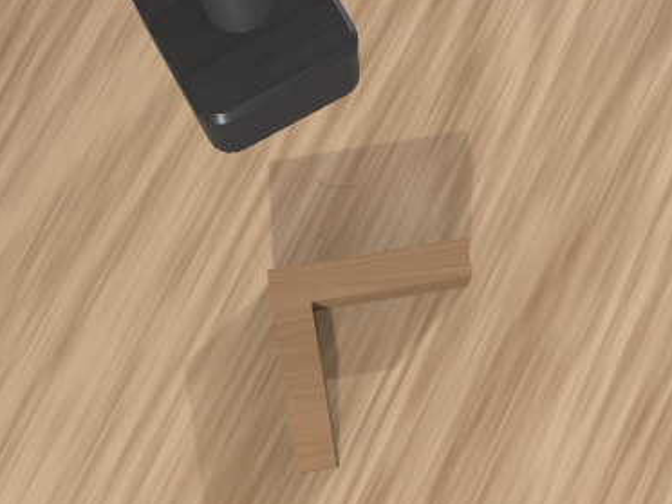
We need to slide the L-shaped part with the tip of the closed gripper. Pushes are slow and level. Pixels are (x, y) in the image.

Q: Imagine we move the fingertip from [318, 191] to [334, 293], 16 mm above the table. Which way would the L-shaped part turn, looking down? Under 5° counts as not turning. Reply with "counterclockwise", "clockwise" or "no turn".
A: no turn
